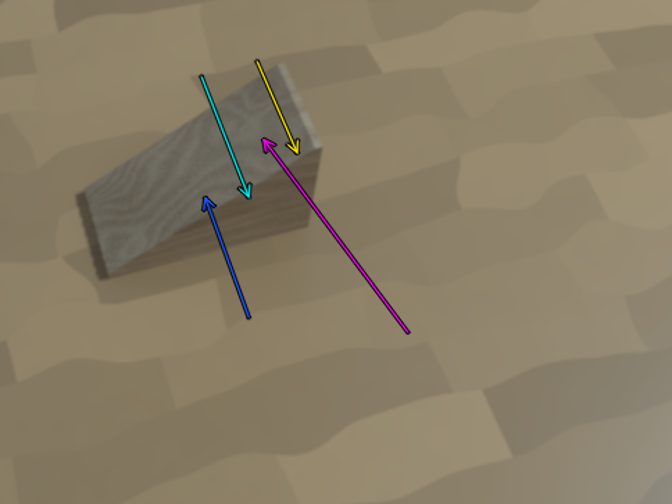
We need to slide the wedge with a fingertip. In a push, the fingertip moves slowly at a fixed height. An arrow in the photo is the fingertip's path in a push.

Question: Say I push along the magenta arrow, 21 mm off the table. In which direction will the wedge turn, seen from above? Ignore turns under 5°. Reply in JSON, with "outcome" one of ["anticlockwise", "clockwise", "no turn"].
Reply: {"outcome": "anticlockwise"}

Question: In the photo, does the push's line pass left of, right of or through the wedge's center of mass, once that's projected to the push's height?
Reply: Right of it

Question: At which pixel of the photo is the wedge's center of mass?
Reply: (224, 177)

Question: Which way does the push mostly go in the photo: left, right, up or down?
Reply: up

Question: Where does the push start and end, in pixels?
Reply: From (408, 332) to (263, 139)
